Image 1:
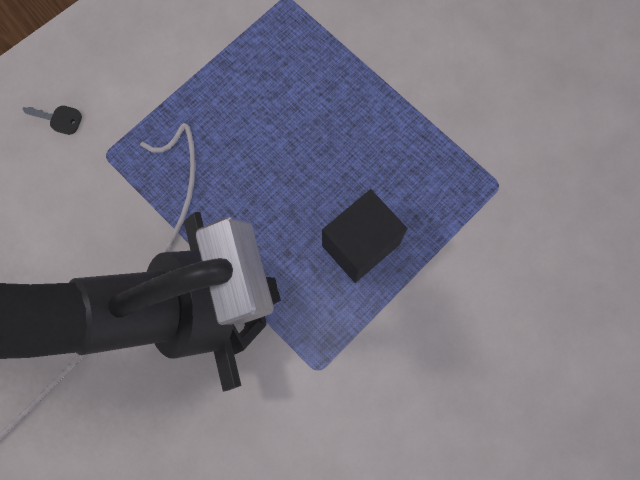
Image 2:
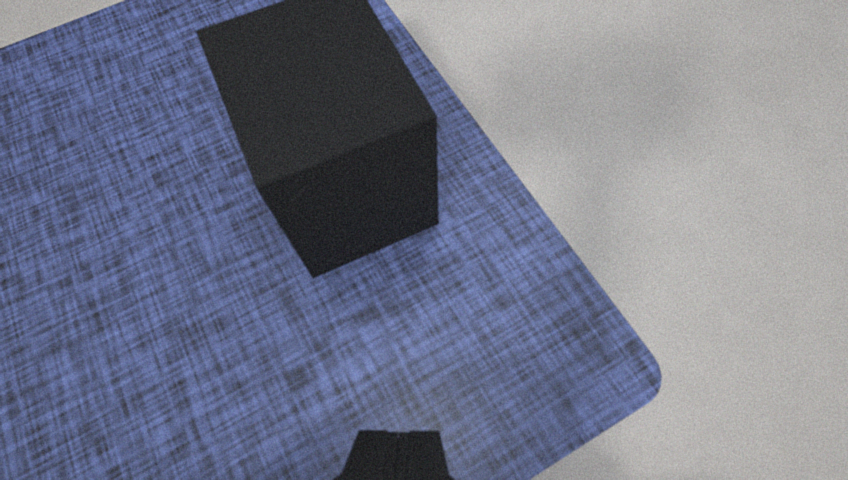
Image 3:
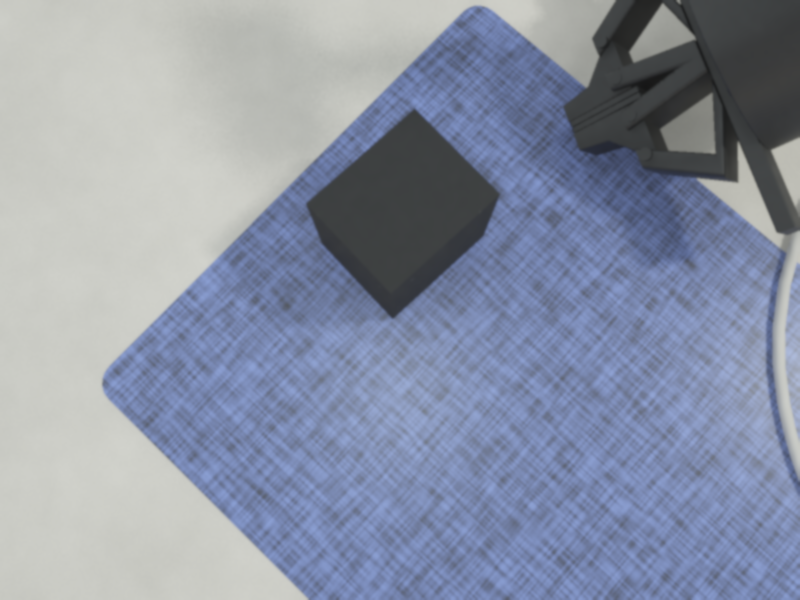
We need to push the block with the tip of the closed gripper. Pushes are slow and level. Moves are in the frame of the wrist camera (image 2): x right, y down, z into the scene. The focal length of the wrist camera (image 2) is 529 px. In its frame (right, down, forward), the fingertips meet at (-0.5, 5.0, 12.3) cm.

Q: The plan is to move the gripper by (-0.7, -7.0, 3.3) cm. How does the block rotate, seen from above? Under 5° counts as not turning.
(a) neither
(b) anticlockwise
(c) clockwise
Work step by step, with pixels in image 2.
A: The push goes from (400, 457) to (380, 174).
In image 2, it goes mostly up.
The center of mass is at (331, 138). Projected to the push's height, it's at (343, 175).
The push's line passes right of the center of mass.
Pushing up, right of the center of mass, turns it counterclockwise.
Answer: b

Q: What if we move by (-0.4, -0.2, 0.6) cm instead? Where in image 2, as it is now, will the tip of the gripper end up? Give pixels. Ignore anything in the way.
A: (384, 440)

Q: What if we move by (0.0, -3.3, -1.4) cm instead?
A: (397, 323)

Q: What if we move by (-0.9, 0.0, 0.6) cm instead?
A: (365, 448)
